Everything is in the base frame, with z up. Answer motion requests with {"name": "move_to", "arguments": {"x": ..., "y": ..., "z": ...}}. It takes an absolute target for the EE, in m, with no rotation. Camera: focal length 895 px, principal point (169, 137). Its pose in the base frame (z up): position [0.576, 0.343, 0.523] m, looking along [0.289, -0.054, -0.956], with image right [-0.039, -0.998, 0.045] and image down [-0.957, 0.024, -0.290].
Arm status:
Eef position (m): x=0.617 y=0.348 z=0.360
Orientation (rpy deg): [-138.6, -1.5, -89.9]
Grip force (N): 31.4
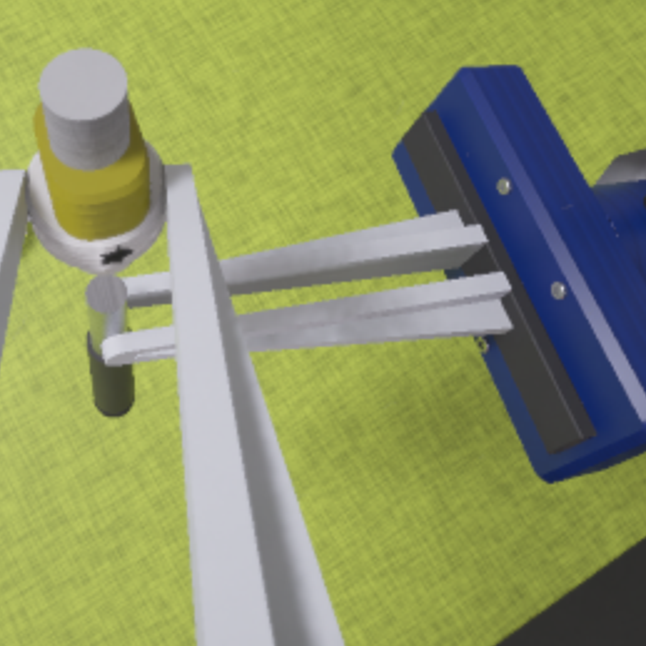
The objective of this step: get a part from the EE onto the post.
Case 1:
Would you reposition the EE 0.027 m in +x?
{"name": "move_to", "arguments": {"x": 0.644, "y": 0.348, "z": 0.360}}
